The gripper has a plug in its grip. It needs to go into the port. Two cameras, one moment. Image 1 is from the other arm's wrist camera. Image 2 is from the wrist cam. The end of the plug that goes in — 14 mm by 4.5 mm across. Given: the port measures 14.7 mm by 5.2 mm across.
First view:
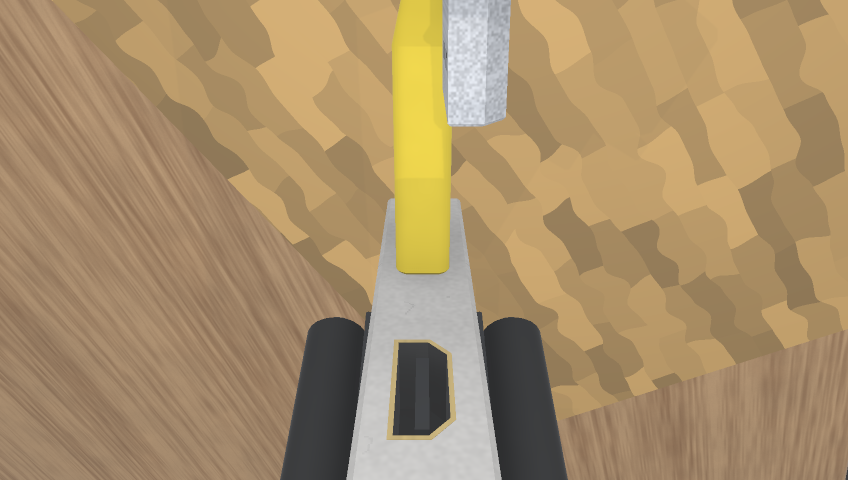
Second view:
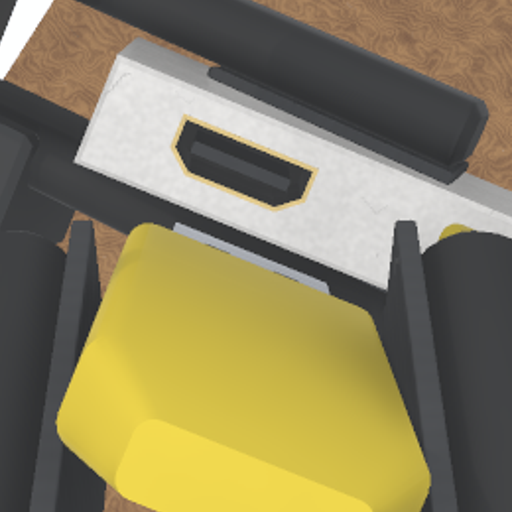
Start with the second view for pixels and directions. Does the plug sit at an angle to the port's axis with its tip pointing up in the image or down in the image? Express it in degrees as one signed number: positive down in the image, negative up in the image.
0
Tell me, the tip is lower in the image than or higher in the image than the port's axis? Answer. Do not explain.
lower
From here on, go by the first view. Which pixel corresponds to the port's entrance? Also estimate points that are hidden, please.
[422, 384]
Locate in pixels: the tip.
[471, 106]
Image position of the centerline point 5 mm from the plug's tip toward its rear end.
[473, 44]
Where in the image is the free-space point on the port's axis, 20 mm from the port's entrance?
[422, 191]
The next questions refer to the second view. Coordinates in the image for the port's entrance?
[240, 167]
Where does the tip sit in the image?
[241, 275]
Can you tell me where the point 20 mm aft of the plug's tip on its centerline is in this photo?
[242, 349]
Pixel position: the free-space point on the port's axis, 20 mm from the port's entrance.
[239, 206]
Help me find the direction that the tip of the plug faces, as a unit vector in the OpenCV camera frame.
[-0.01, -0.10, 1.00]
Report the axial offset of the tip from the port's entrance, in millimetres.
26.8
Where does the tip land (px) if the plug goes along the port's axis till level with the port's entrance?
[242, 209]
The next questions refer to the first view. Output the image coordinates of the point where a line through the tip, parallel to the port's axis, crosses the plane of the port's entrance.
[463, 372]
